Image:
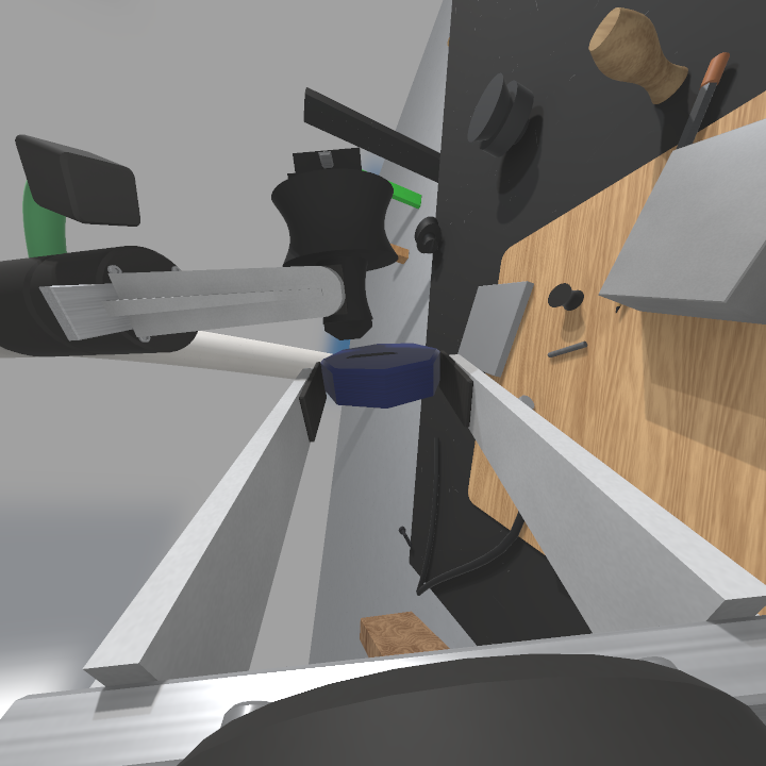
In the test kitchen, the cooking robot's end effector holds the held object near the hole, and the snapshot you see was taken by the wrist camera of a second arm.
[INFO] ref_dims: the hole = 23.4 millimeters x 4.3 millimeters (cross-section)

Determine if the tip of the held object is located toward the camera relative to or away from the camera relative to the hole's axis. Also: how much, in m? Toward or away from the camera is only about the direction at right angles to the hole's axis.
Can't tell exactly from this view: somewhere between 0.0030 m toward and 0.0080 m away. A closer look or another angle would help.
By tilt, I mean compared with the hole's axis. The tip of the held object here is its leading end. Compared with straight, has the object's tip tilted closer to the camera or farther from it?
Closer to the camera.
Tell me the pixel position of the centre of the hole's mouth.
[371, 354]
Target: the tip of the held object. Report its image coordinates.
[350, 339]
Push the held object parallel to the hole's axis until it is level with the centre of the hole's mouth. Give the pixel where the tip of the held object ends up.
[352, 354]
